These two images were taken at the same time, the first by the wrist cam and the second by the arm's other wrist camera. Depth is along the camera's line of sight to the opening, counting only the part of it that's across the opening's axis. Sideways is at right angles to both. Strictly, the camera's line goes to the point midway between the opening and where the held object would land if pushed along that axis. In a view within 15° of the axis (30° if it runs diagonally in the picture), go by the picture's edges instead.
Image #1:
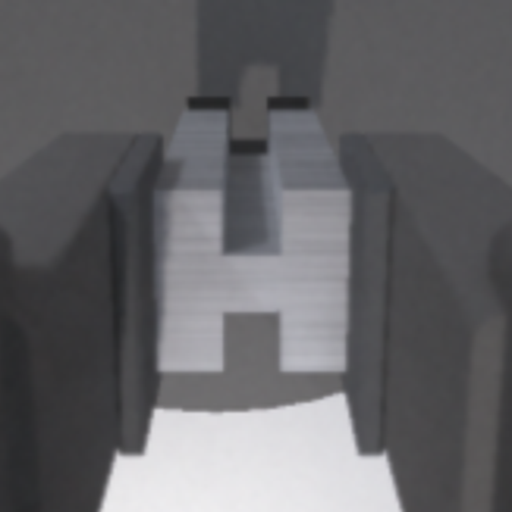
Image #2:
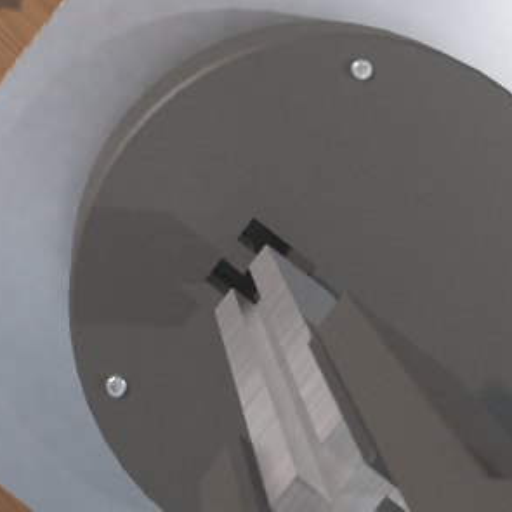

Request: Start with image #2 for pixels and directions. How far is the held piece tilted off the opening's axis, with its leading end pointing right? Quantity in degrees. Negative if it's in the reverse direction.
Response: 0.3
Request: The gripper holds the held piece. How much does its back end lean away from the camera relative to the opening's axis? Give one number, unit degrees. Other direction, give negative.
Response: 0.2
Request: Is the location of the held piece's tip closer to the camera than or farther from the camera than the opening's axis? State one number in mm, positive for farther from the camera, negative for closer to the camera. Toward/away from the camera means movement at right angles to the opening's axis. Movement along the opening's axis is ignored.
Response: 0.0
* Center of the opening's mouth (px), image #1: (248, 157)
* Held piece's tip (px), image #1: (248, 174)
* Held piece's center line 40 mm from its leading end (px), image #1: (251, 265)
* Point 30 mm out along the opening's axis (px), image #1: (248, 209)
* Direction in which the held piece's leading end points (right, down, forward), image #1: [-0.01, -0.28, 0.96]
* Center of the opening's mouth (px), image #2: (260, 273)
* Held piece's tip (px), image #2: (274, 303)
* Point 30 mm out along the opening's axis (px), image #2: (302, 366)
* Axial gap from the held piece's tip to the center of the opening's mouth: 11.2 mm
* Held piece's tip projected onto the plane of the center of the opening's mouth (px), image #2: (260, 273)
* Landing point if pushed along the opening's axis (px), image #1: (248, 157)
